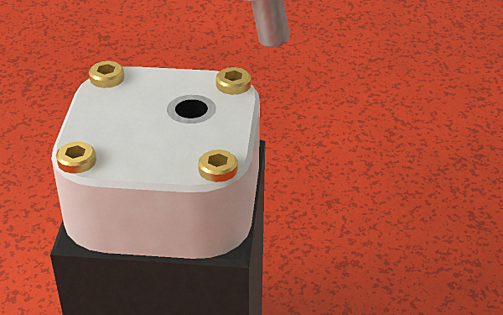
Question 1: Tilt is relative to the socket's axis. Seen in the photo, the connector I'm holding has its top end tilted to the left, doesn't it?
Yes

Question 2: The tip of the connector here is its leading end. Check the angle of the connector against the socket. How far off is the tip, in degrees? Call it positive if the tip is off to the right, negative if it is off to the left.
+11°

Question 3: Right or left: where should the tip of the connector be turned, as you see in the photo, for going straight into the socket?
left

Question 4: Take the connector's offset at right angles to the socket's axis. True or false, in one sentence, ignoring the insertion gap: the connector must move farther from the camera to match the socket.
True, it must move farther from the camera.

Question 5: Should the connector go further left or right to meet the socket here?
left

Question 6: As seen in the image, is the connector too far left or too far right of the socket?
Too far right
